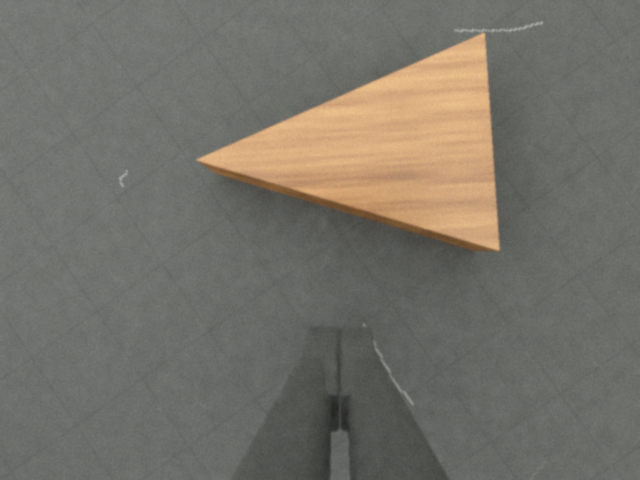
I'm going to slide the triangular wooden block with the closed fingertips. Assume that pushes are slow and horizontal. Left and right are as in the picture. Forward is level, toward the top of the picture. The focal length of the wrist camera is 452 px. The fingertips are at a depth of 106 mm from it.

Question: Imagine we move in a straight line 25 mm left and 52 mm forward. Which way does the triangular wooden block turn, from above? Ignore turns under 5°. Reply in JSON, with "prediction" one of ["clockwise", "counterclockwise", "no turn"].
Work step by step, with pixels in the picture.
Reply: The push goes from (339, 342) to (236, 124).
In the picture, it goes mostly up.
The center of mass is at (387, 155).
The push's line passes left of the center of mass.
Pushing up, left of the center of mass, turns it clockwise.
Answer: {"prediction": "clockwise"}
